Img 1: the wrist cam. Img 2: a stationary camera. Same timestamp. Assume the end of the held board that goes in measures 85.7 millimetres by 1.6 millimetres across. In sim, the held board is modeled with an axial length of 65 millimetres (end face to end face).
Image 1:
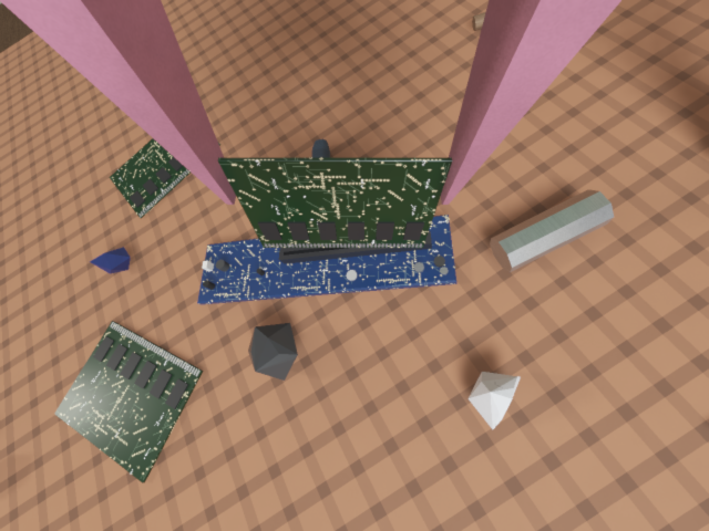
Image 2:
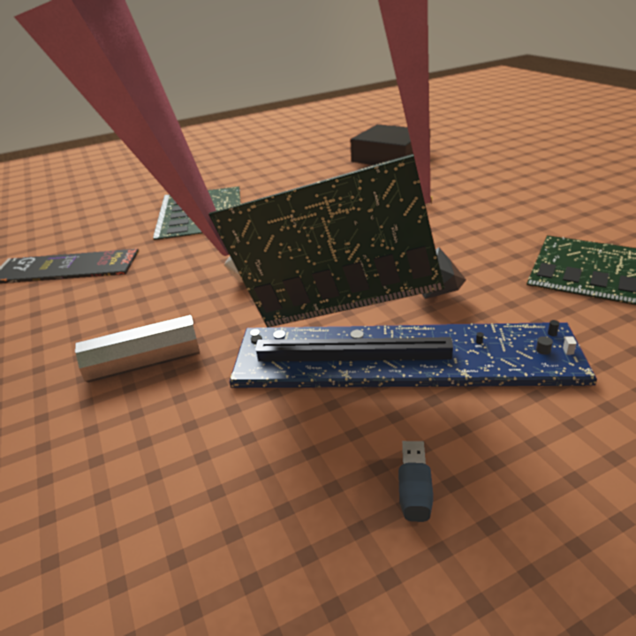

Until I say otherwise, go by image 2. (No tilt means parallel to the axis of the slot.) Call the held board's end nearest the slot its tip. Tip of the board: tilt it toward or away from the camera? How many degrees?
Toward, 4.5°
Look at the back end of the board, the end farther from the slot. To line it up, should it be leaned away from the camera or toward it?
Away
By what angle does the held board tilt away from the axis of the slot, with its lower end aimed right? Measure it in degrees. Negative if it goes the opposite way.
14.0
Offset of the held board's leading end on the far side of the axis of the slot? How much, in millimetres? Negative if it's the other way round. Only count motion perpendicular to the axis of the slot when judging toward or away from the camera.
7.0
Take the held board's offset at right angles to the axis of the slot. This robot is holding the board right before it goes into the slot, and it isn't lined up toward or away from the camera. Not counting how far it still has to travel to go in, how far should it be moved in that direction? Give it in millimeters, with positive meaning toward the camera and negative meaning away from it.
+7.0 mm
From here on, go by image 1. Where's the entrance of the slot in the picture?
(351, 246)
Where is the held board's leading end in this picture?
(343, 246)
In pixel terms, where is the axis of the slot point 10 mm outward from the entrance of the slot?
(346, 238)
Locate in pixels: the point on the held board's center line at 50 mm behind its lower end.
(337, 185)
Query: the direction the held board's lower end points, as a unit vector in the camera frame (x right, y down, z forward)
[0.00, 0.45, 0.89]
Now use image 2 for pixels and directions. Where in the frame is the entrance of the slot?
(352, 343)
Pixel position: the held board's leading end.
(352, 308)
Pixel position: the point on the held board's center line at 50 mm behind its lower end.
(318, 217)
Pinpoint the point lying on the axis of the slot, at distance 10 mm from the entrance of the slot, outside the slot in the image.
(351, 326)
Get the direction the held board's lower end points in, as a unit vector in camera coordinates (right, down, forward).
[0.32, 0.74, 0.60]
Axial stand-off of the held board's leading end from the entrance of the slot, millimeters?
15.3 mm
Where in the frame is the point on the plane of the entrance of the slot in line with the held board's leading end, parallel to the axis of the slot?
(353, 334)
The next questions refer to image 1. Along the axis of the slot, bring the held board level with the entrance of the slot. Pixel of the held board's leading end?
(350, 257)
